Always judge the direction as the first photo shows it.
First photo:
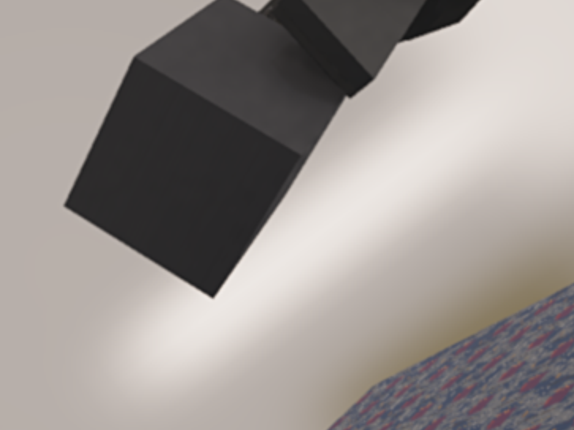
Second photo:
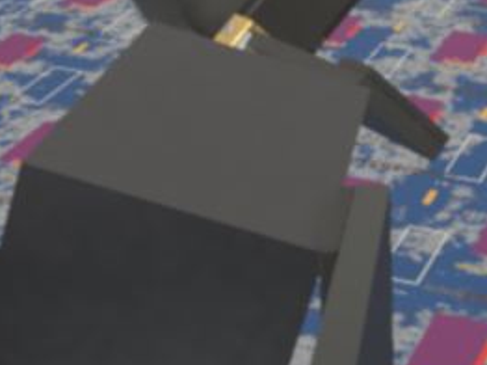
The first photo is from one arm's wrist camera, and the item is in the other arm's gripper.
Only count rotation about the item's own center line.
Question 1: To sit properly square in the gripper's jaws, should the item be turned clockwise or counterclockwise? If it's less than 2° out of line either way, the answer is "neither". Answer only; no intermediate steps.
Clockwise
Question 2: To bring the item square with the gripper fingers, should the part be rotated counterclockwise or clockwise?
Clockwise
